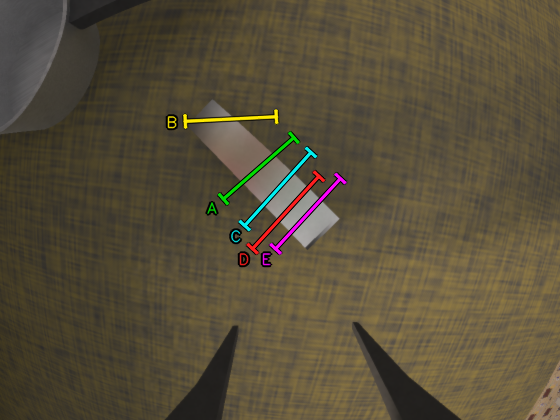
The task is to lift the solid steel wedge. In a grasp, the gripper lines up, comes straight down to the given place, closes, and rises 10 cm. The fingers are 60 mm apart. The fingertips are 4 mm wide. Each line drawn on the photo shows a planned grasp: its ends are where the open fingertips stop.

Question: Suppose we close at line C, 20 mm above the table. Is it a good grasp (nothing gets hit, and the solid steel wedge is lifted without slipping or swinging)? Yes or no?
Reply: Yes
